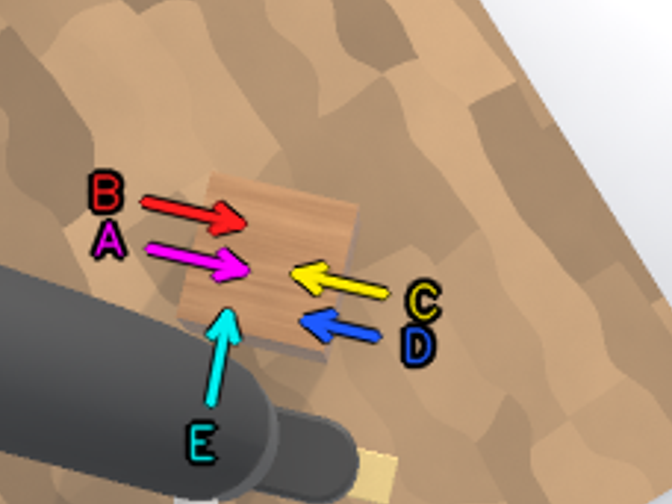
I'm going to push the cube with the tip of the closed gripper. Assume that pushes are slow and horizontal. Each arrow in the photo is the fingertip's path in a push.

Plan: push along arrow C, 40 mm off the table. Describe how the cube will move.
It slides along with almost no turn.
